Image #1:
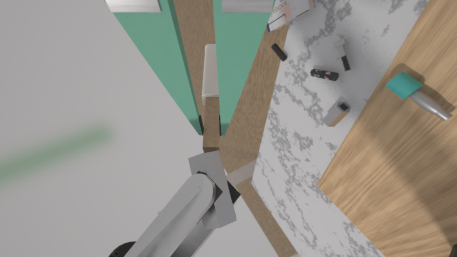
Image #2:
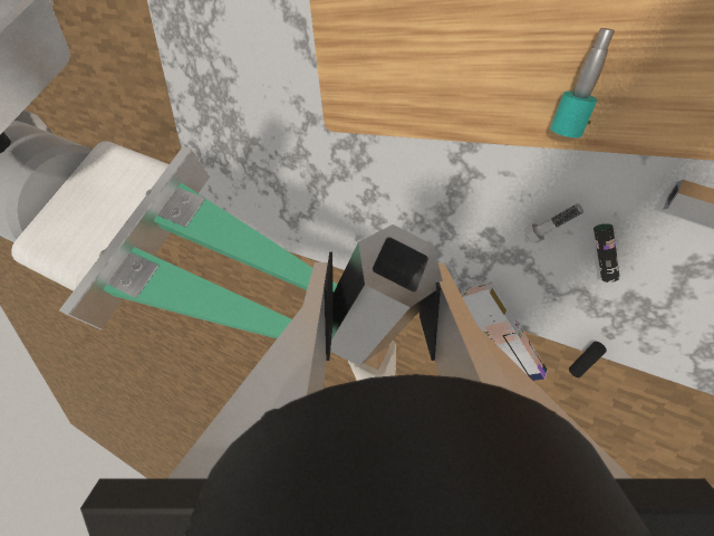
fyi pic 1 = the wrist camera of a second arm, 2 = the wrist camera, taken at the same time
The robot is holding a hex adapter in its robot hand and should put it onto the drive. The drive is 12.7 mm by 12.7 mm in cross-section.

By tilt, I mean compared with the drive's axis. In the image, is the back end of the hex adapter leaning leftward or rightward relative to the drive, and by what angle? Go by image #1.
Rightward, 16.4°
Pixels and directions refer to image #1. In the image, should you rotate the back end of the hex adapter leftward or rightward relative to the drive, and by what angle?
Leftward, 16.4°
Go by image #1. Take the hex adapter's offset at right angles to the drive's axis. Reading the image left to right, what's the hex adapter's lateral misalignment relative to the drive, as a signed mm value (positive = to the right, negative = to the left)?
-5.1 mm
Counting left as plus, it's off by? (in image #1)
5.1 mm
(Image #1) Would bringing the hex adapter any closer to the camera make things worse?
Yes
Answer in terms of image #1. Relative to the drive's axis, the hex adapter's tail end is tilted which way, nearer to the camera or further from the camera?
further
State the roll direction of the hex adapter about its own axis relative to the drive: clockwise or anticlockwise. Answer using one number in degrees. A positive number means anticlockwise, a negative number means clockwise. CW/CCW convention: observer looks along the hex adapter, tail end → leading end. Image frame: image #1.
3.0
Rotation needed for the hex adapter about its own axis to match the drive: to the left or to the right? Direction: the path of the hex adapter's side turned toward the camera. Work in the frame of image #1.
right
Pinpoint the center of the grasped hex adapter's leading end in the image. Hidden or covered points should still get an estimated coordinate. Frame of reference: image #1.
(204, 154)
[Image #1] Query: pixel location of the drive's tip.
(211, 150)
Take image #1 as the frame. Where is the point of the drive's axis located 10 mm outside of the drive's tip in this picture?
(211, 162)
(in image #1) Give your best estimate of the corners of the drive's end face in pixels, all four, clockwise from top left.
(202, 147), (219, 147), (219, 153), (204, 153)
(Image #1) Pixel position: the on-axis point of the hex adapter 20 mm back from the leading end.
(210, 181)
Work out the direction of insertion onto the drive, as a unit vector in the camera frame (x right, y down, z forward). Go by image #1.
[0.00, -0.89, 0.46]
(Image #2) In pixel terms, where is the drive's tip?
(366, 325)
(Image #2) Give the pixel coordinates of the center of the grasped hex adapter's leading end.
(354, 331)
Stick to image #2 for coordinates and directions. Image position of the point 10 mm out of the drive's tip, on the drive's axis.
(365, 317)
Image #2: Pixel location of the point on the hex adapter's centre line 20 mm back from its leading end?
(370, 308)
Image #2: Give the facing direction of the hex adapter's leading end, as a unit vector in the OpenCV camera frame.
[-0.26, 0.51, 0.82]
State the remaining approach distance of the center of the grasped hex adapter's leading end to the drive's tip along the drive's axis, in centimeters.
0.44 cm
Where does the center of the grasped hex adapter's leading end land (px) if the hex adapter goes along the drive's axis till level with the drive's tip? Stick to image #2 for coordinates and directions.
(355, 334)
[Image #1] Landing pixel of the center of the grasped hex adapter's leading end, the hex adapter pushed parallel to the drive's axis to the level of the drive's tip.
(204, 149)
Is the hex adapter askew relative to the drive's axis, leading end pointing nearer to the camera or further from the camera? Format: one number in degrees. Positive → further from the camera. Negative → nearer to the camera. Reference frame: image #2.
-2.8
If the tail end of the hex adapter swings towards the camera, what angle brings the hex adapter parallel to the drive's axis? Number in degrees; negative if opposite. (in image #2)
2.8
